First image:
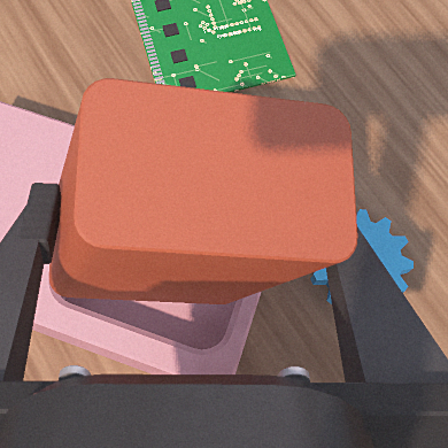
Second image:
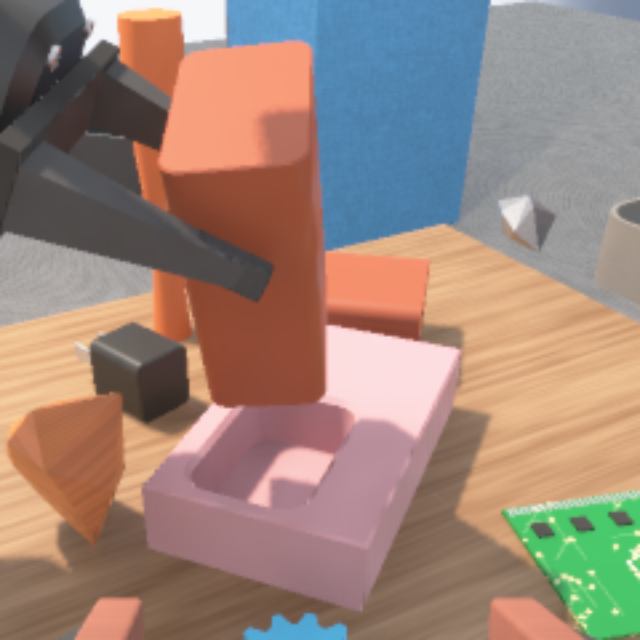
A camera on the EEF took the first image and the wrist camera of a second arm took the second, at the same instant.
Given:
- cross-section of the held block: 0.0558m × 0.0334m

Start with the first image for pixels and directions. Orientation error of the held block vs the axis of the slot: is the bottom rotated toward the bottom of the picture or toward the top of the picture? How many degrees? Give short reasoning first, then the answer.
Bottom at [148, 243]
50 mm back along its center line: [191, 201]
If it were straight, that would be at [137, 179]
The difference has a component of 19.3 px toward the bottom of the picture
At about 4.13 px/mm, that's 19.3 / 4.13 = 4.7 mm
Its upper end leans asin(4.7 / 50) = 5° that way, so its bottom points toward the top of the picture
So: up, 5°

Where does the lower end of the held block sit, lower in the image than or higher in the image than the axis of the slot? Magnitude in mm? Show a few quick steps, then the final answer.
Bottom at [148, 243], slot at [151, 270]
Gap along the axis ≈ 37.7 mm
Pushed straight in, it lands at [153, 275]
Its miss has a component of 5.5 px toward the bottom of the picture
Scale that way ≈ 2.84 px/mm
Offset = 5.5 / 2.84 = 1.9 mm
So: lower, 1.9 mm

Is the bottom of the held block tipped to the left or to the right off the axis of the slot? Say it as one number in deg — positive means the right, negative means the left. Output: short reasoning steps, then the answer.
Bottom at [148, 243]
50 mm back along its center line: [191, 201]
If it were straight, that would be at [137, 179]
The difference has a component of 54.0 px to the right
At about 4.43 px/mm, that's 54.0 / 4.43 = 12.2 mm
Its upper end leans asin(12.2 / 50) = 14° that way, so its bottom points to the left
So: -14

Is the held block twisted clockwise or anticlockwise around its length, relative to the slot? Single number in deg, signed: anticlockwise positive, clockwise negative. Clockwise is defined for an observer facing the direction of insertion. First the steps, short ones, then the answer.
Across its bottom, its midline runs from [53, 237] to [237, 249]
Matched to the slot, that would run from [61, 207] to [232, 279]
So it's rolled about 19° anticlockwise
So: 19
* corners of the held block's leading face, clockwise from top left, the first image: [57, 183], [236, 198], [237, 303], [49, 295]
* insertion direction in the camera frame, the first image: [0.00, 0.39, 0.92]
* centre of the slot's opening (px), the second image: [276, 440]
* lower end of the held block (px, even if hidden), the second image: [271, 339]
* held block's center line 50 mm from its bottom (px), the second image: [251, 193]
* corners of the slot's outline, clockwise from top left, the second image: [258, 383], [361, 406], [298, 510], [181, 479]
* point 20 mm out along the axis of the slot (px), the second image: [277, 388]
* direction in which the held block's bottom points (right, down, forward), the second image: [0.13, 0.62, 0.78]
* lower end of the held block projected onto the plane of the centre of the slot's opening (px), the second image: [270, 441]
